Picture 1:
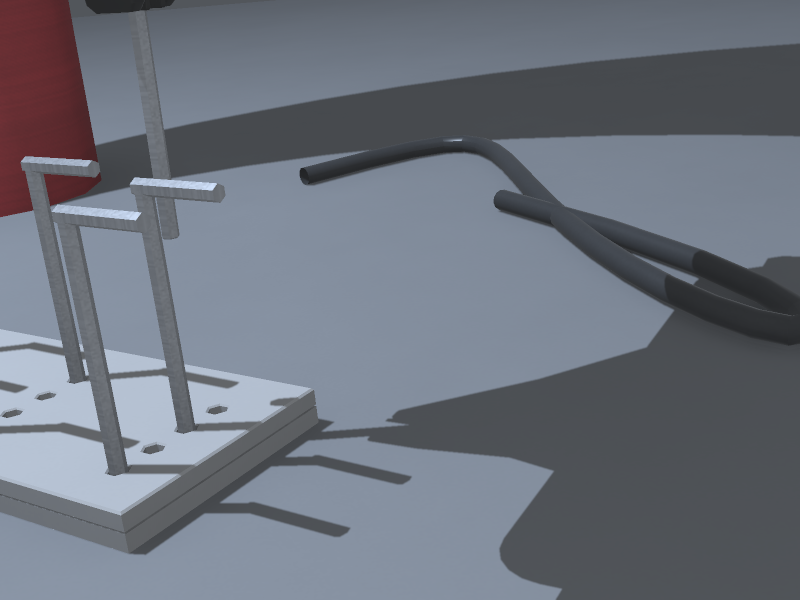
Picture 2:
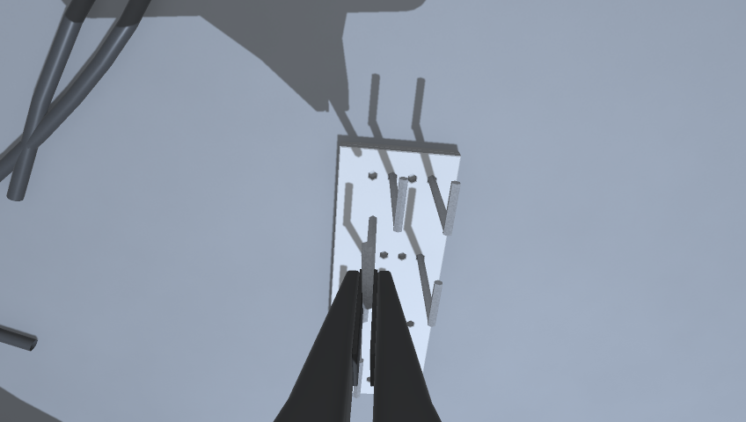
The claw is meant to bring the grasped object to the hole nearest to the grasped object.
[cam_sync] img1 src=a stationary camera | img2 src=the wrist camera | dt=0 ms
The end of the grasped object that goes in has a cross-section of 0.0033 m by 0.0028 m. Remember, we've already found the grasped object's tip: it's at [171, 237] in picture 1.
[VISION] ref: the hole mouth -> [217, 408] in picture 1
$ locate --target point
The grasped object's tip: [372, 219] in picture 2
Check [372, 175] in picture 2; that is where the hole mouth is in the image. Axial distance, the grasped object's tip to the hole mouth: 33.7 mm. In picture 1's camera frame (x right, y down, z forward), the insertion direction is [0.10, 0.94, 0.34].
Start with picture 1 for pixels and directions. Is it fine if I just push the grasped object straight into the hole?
No. Roll the grasped object 5 degrees clockwise, as seen from its tail end. Move the grasped object 0.0030 m to the right and 0.0026 m nearer to the camera. Then push it straight in.
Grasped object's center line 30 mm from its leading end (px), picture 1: [145, 70]
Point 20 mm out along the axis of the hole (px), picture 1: [200, 310]
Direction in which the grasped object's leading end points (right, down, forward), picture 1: [0.08, 0.95, 0.31]
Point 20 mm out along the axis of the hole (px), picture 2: [372, 194]
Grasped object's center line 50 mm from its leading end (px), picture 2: [367, 302]
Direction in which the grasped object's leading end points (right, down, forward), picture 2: [0.03, -0.43, 0.90]
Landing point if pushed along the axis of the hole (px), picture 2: [372, 184]
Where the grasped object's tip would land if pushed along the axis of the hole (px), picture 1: [200, 406]
